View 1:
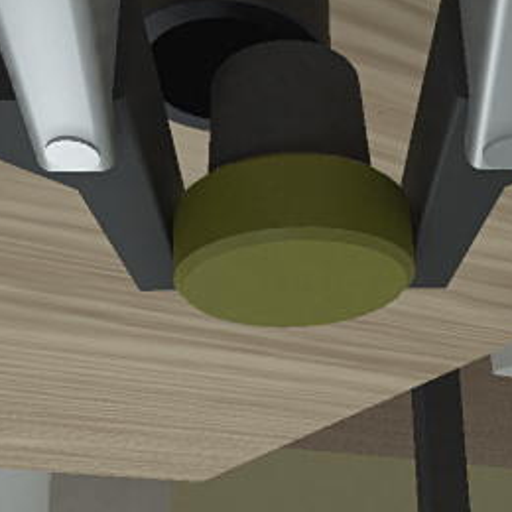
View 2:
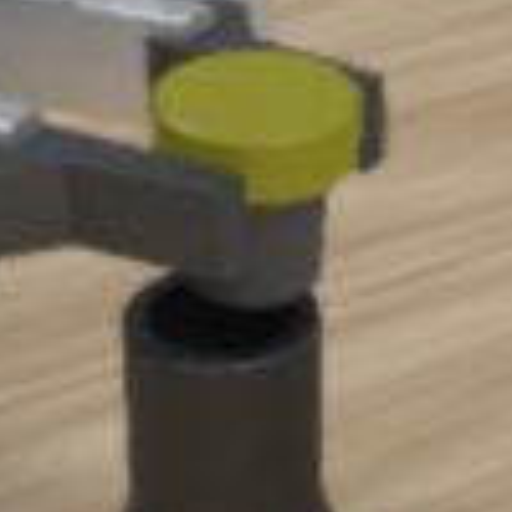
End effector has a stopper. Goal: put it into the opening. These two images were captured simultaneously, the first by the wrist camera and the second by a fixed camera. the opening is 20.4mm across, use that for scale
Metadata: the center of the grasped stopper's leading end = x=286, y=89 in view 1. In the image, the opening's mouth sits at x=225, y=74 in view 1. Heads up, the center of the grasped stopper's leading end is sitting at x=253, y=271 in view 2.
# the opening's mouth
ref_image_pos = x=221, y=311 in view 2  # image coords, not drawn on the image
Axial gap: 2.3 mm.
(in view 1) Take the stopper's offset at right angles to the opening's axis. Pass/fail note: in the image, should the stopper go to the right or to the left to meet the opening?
To the left
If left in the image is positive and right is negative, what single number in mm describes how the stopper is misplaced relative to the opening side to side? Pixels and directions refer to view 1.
-8 mm
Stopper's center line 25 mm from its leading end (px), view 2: x=256, y=106
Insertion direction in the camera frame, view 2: [-0.02, 0.93, 0.37]
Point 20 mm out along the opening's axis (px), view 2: x=218, y=180
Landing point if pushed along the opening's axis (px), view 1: x=285, y=73
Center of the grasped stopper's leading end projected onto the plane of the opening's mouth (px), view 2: x=254, y=286
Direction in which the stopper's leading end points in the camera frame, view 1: [-0.05, -0.95, 0.31]
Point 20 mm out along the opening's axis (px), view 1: x=222, y=215
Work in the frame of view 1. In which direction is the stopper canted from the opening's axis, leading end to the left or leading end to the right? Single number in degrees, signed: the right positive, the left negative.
-2
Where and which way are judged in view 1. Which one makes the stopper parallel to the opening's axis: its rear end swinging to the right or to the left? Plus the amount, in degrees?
Left, 2°
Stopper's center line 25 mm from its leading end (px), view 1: x=294, y=272
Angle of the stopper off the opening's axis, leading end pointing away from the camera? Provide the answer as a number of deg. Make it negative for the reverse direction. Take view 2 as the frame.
-1
